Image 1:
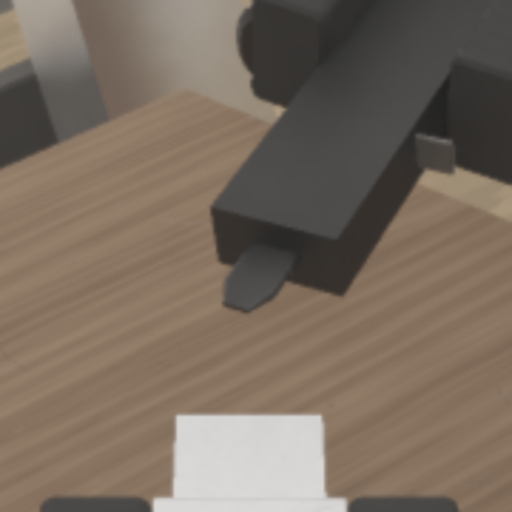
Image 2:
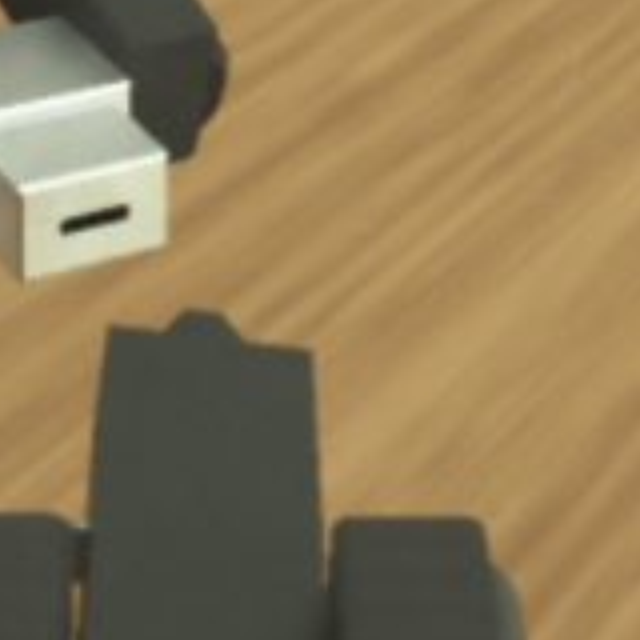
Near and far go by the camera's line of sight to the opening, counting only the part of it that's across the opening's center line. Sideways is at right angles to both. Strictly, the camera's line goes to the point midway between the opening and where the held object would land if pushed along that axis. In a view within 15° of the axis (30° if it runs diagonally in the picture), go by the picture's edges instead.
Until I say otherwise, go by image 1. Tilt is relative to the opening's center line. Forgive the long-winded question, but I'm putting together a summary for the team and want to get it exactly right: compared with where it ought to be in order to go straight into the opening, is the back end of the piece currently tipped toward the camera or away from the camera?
Away
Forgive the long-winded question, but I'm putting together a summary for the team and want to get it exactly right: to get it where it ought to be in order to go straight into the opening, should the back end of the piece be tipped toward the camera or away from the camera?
Toward
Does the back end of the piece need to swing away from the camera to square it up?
No
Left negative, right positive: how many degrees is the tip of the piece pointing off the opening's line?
-28°
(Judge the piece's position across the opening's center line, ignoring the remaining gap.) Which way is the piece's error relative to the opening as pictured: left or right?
Left
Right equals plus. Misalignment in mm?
-1.3 mm
